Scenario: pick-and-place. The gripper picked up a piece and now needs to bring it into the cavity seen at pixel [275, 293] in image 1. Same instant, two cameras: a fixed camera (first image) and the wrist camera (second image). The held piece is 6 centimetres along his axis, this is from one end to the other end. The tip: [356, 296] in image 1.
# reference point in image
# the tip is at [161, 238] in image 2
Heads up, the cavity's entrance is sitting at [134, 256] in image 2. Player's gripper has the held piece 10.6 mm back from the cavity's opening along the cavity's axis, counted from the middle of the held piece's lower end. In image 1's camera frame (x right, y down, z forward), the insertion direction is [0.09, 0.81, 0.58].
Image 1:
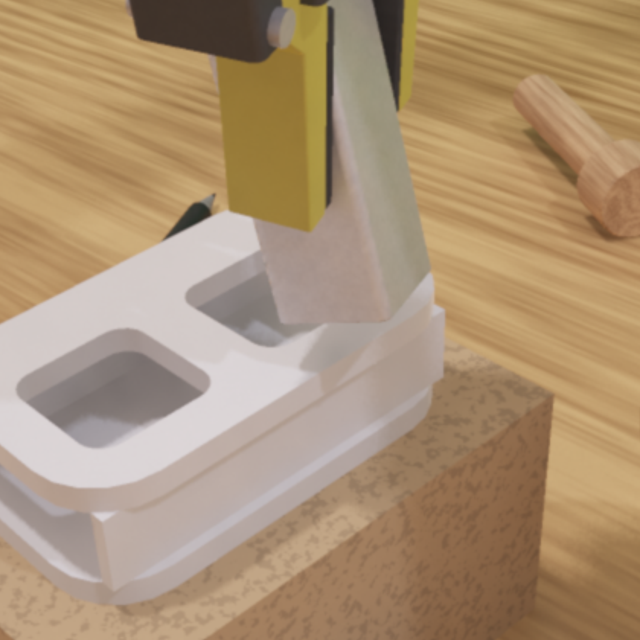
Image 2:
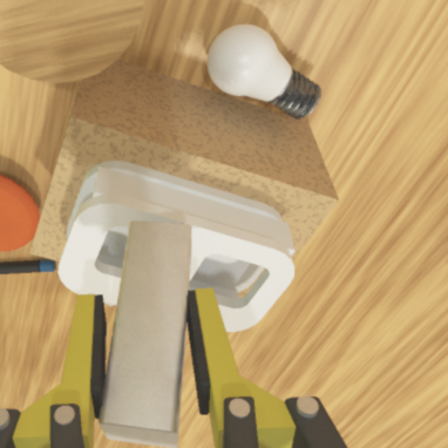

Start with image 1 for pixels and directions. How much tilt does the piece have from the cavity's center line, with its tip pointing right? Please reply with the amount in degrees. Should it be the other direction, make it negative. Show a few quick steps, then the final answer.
Tip at [356, 296]
10 mm back along its center line: [342, 238]
If it were straight, that would be at [355, 242]
The difference has a component of 12.8 px left
At about 6.47 px/mm, that's 12.8 / 6.47 = 2.0 mm
Its back end leans asin(2.0 / 10) = 12° that way, so its tip points right
So: 12
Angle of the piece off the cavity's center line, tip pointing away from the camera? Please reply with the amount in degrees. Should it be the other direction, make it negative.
-11
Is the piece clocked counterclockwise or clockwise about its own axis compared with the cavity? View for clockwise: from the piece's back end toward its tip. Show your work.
Across its tip, its midline runs from [302, 298] to [413, 294]
Matched to the cavity, that would run from [315, 288] to [400, 304]
So it's rolled about 22° counterclockwise
So: Counterclockwise
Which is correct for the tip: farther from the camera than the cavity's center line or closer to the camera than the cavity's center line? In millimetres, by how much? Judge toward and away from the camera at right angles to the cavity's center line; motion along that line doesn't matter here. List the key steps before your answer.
Image 1: tip at [356, 296], cavity at [275, 293]
Image 2: tip at [161, 238], cavity at [134, 256]
Let g be the gap along the axis, d the offset away from image 1's camera, and s the offset to the right in image 1
s ≈ 13.4 mm
In image 1 it looks -1.2 mm out along the axis: 0.83 g + 0.55 d - 0.02 s = -1.2
In image 2 it looks 8.2 mm across the axis (right is positive): -0.86 d - 0.52 s = 8.2
Solving: g = 10.6 mm, d = -17.6 mm
So: Closer, 17.6 mm
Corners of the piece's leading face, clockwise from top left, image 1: [326, 272], [435, 267], [389, 322], [276, 325]
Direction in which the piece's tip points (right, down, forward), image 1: [0.27, 0.88, 0.38]
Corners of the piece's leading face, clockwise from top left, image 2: [128, 219], [192, 223], [191, 255], [134, 250]
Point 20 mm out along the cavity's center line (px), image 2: [131, 300]
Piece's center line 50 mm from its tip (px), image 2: [143, 397]
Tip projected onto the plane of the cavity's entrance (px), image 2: [161, 216]
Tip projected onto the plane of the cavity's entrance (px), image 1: [357, 349]
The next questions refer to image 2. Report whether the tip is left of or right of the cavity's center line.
Right
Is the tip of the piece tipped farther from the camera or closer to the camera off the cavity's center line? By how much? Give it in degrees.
Closer, 15°
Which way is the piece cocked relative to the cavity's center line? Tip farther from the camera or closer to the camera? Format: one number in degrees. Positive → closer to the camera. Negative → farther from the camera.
15
